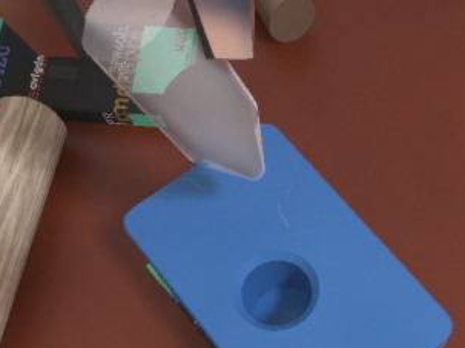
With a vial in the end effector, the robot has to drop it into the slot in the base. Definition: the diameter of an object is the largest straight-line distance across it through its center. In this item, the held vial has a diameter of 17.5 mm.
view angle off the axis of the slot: 24°
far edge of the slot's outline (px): (266, 258)
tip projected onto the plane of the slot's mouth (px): (270, 226)

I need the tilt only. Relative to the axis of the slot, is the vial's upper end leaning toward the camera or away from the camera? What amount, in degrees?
7° away

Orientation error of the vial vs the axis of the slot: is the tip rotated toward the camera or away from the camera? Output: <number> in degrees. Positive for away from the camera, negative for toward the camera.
-7

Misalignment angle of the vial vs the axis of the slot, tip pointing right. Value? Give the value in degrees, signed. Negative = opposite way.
18

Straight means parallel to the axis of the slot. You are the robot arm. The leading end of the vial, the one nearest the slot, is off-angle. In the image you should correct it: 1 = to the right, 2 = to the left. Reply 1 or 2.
2
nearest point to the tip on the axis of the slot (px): (261, 245)
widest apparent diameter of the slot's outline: 72 px
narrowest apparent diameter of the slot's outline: 66 px

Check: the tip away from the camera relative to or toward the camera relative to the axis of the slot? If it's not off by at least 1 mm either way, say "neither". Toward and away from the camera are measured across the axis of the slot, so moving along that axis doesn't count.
away
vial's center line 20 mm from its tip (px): (207, 112)
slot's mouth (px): (275, 289)
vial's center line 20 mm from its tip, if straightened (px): (239, 110)
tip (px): (256, 172)
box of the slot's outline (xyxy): [239, 256, 311, 323]
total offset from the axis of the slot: 18.0 mm
